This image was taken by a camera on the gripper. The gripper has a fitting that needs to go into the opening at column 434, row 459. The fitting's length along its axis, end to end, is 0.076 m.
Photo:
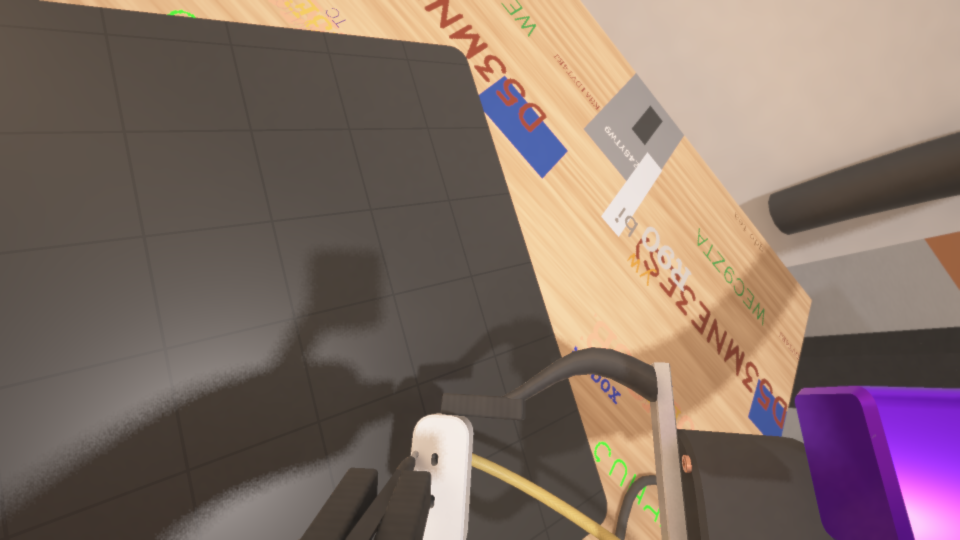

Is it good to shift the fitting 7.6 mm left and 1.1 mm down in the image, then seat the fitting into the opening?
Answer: No. That move goes the wrong way. Swing the fitting's rear end 3° left and 6° up in the image, pivoting on its tip. Twist it 24° counterclockwise, as seen from its rear end. Shift the fitting 7.6 mm right and 1.1 mm down in the image. Then guide it straight in.
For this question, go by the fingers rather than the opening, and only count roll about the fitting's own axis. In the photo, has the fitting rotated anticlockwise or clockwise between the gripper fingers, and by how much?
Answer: It has rotated 25° clockwise between the fingers.
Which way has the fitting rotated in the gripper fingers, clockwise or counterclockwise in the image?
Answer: Clockwise
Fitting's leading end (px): [414, 456]
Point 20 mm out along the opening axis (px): [424, 468]
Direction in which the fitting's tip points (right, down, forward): [0.01, 0.23, 0.97]
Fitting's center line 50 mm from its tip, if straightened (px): [371, 483]
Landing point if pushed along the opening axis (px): [414, 456]
